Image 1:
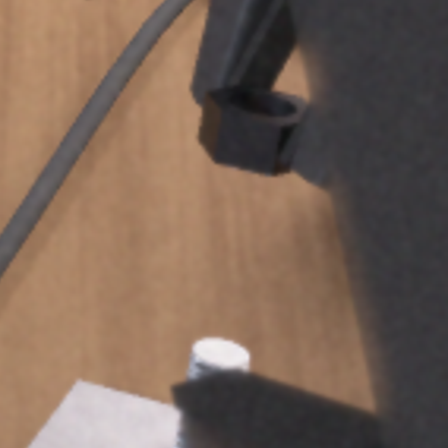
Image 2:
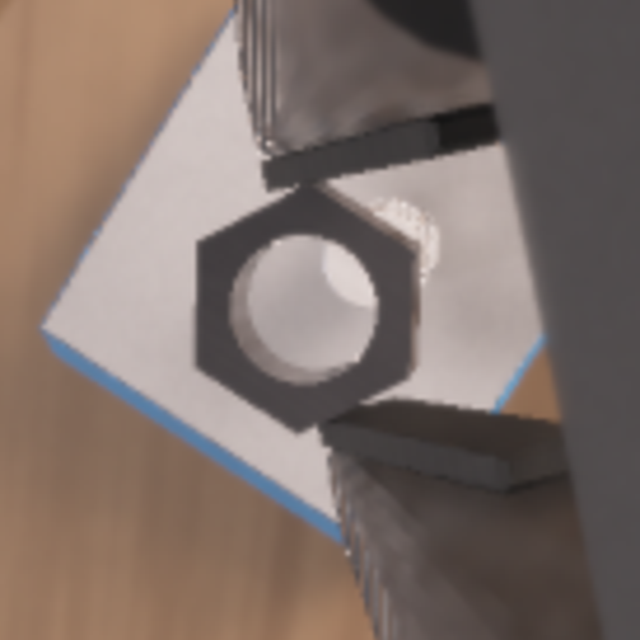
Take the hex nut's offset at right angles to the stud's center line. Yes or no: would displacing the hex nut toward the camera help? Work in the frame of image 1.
No
